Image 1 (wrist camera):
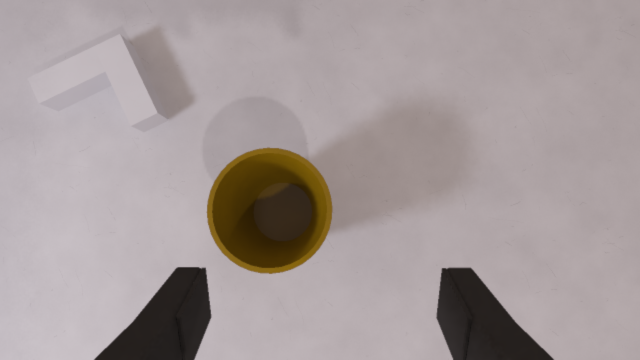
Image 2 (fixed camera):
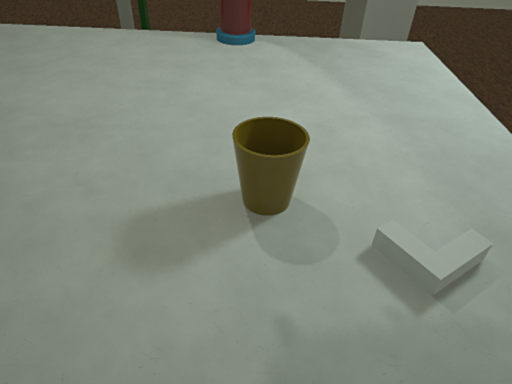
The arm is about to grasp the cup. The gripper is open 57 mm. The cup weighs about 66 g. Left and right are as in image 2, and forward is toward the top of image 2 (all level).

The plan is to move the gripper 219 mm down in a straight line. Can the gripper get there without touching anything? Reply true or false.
false
